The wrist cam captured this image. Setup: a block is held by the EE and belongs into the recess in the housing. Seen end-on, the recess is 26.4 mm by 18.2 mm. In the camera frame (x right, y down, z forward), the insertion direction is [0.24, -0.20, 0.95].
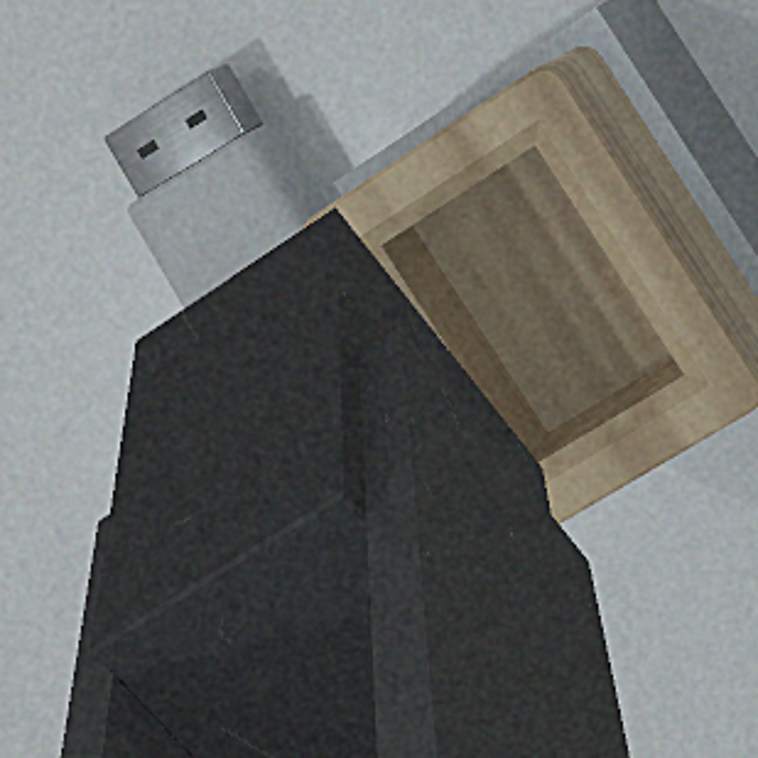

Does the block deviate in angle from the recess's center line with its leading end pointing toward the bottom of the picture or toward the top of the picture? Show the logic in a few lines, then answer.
Leading end at (342, 403)
30 mm back along its center line: (349, 651)
If it were straight, that would be at (228, 516)
The difference has a component of 136.4 px toward the bottom of the picture
At about 16.49 px/mm, that's 136.4 / 16.49 = 8.3 mm
Its tail end leans asin(8.3 / 30) = 16° that way, so its leading end points toward the top of the picture
Answer: Up

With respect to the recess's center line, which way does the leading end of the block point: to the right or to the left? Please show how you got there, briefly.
Leading end at (342, 403)
30 mm back along its center line: (349, 651)
If it were straight, that would be at (228, 516)
The difference has a component of 113.6 px to the right
At about 16.74 px/mm, that's 113.6 / 16.74 = 6.8 mm
Its tail end leans asin(6.8 / 30) = 13° that way, so its leading end points to the left
Answer: Left

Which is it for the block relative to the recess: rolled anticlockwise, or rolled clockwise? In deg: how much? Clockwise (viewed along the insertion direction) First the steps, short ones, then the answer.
Across its leading end, its midline runs from (245, 465) to (442, 340)
Matched to the recess, that would run from (245, 465) to (442, 340)
So it's rolled about 0°
Answer: 0 degrees

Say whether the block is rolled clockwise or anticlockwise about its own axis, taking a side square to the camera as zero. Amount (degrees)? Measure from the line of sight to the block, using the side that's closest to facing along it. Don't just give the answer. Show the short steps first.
Across its leading end, its midline runs from (245, 465) to (442, 340)
Square to the camera, that would run from (221, 407) to (463, 400)
So it's rolled about 34° anticlockwise
Answer: 34 degrees anticlockwise

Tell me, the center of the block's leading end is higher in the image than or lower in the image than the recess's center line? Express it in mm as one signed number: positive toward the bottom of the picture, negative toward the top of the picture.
-3.9

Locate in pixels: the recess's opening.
(528, 313)

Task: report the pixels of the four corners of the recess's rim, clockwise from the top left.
(376, 248), (532, 147), (683, 379), (524, 473)

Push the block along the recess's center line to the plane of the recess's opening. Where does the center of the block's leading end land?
(477, 270)

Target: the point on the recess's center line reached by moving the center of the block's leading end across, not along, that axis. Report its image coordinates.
(411, 462)
